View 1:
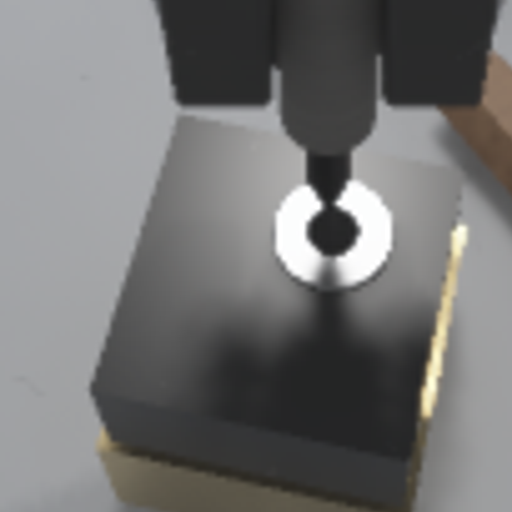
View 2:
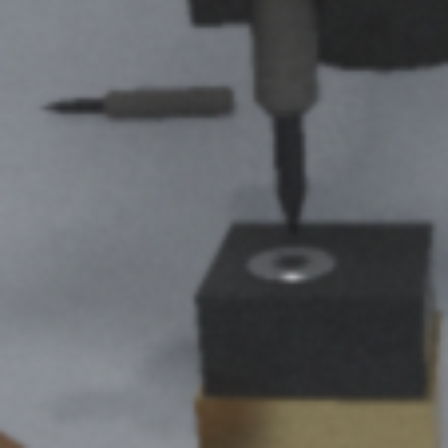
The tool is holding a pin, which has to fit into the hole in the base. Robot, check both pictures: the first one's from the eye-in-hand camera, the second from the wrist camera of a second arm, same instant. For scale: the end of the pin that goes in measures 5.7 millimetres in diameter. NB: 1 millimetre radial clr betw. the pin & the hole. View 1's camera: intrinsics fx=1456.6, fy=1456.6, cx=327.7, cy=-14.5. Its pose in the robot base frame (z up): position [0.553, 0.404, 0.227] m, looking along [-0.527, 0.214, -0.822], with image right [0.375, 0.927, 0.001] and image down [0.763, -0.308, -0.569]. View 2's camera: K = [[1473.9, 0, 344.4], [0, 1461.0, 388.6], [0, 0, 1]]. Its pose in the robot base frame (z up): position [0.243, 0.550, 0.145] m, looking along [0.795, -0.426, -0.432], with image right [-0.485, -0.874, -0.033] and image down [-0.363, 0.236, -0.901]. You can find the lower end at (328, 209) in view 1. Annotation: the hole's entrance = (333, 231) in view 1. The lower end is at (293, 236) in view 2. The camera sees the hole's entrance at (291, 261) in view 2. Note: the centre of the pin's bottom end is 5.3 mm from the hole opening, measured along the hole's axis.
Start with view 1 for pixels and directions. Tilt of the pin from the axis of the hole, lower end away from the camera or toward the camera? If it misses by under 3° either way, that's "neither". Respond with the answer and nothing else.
neither
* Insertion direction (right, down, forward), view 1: [0.00, 0.57, 0.82]
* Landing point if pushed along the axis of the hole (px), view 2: (294, 262)
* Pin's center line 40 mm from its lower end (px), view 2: (282, 19)
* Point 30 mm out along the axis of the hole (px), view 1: (334, 120)
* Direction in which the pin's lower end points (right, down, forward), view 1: [0.00, 0.57, 0.82]
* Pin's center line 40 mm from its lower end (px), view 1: (328, 45)
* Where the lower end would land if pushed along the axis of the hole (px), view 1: (328, 226)
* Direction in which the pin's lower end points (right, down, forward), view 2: [0.03, 0.90, 0.43]
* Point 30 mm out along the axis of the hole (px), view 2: (282, 104)
